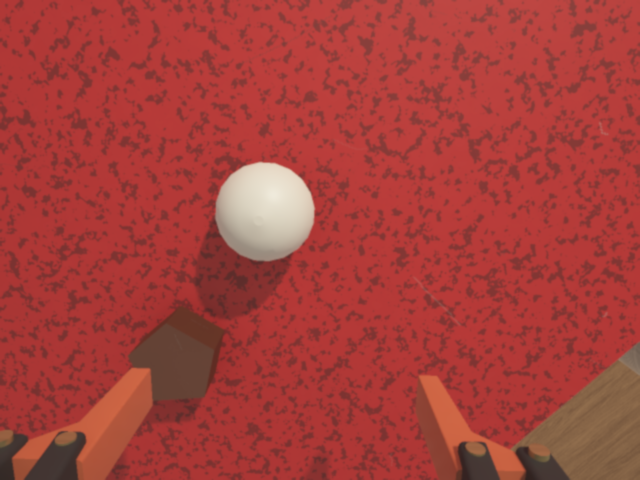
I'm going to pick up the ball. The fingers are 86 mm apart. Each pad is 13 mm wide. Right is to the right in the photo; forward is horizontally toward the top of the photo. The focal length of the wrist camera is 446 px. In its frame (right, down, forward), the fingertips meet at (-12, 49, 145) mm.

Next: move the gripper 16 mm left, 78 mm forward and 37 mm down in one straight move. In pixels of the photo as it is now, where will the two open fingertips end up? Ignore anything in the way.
(127, 141) and (361, 147)

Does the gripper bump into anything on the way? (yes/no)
no
